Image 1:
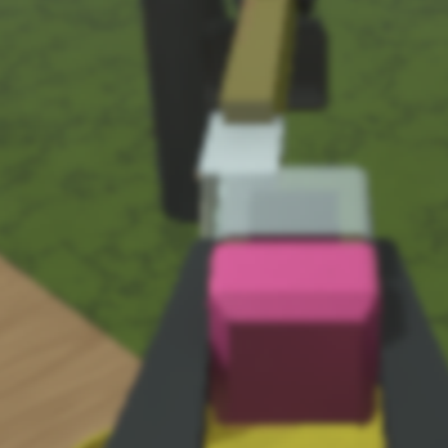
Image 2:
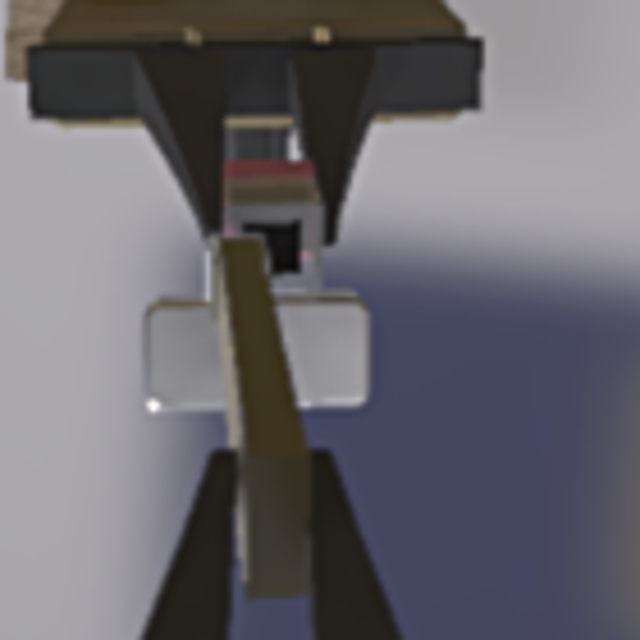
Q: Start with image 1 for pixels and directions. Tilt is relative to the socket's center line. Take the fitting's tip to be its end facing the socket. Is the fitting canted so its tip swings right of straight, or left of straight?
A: Left
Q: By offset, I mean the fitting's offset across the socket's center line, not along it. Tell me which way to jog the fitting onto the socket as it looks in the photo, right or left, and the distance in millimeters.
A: Right, 6.6 millimeters
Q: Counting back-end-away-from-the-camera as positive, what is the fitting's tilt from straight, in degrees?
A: 4 degrees
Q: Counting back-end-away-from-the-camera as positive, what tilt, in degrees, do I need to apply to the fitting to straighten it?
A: -4 degrees
